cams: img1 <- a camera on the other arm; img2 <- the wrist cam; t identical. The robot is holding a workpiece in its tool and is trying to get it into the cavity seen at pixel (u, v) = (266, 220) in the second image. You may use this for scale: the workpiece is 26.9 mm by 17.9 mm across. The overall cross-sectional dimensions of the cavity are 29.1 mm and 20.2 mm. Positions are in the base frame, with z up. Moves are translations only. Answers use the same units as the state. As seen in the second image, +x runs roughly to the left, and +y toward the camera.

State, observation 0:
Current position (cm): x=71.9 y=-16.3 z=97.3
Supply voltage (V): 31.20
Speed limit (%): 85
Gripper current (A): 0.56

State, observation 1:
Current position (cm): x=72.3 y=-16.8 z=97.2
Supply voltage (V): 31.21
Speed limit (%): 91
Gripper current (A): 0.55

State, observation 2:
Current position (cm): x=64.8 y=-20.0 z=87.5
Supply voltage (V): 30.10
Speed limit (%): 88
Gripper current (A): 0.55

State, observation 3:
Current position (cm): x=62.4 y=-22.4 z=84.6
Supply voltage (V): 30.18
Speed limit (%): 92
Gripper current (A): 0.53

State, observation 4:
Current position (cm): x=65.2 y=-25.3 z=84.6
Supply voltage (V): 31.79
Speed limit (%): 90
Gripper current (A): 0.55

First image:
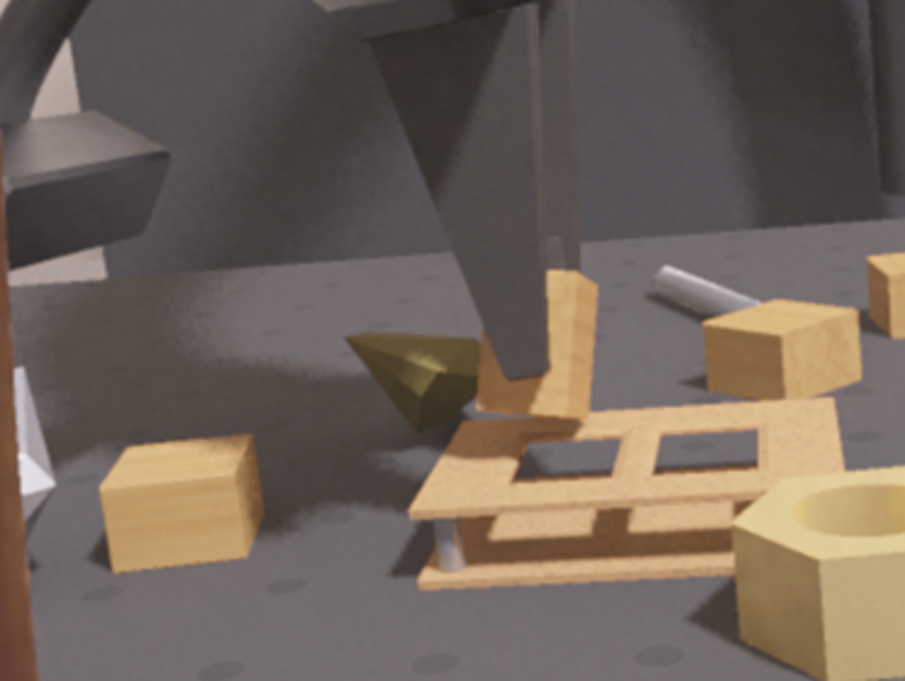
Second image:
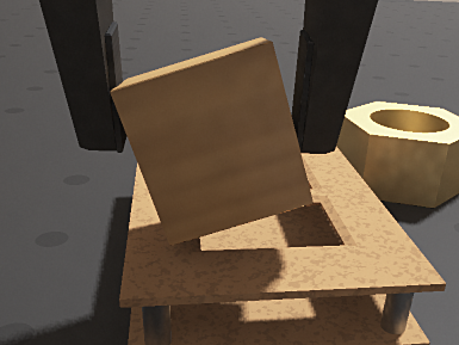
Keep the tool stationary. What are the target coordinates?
x=65.2 y=-25.3 z=84.6
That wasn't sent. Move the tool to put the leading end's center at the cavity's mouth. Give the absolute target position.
x=64.5 y=-26.0 z=83.9
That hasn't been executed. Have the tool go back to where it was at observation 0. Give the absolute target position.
x=71.9 y=-16.3 z=97.3
